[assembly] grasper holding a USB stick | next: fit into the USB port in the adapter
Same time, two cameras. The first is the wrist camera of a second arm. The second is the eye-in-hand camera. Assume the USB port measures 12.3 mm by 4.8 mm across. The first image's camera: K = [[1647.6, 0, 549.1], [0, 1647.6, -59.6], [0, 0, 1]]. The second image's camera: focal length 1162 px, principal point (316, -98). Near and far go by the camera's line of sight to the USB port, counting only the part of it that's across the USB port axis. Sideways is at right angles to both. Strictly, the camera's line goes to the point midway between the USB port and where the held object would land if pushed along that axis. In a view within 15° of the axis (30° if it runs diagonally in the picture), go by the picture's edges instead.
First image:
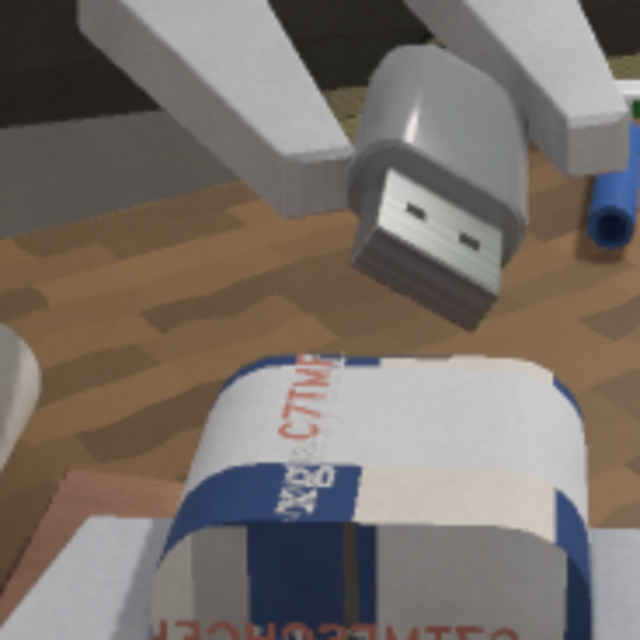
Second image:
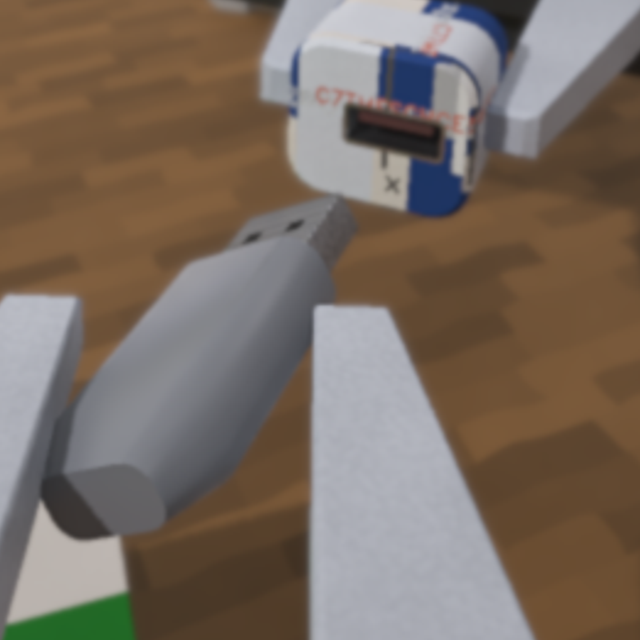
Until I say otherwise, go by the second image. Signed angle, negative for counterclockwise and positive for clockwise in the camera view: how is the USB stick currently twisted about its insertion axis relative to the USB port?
-31°

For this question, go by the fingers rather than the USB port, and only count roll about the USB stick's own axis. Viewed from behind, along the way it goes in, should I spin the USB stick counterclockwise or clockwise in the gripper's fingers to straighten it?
clockwise

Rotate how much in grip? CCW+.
-30°

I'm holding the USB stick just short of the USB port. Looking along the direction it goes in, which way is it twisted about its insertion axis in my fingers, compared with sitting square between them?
Counterclockwise

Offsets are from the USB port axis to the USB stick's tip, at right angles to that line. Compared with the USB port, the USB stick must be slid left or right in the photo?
Right

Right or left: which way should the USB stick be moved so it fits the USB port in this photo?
right

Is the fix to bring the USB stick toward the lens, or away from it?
Away from the lens, 1 mm.

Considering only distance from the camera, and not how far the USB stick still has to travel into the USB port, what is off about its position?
It is too close to the camera

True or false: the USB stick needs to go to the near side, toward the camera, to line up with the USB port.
False
